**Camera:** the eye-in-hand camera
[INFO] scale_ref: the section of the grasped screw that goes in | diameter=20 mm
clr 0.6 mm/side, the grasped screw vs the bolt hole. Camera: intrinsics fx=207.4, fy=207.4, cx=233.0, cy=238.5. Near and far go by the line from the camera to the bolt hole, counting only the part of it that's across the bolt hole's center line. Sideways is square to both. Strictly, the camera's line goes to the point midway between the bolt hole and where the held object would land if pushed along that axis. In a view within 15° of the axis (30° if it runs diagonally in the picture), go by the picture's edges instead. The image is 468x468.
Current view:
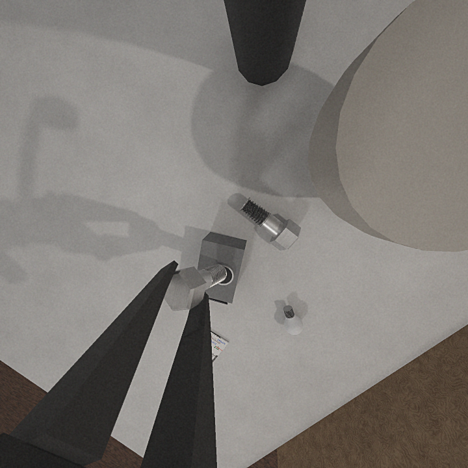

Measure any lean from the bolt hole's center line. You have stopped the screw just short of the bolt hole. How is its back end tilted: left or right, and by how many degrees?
Left, 21°

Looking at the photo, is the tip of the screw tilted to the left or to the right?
To the right.

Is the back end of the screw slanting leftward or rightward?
It slants leftward.

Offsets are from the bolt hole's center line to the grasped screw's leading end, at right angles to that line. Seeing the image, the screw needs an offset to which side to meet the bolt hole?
The right

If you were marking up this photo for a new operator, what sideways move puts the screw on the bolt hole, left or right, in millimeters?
Right, 4.7 mm

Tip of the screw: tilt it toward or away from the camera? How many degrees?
Toward, 2°

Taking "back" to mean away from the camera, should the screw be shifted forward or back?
back

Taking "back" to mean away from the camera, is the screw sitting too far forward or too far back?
too far forward

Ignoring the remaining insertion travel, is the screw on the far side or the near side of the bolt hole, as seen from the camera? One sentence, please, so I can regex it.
It is on the near side.
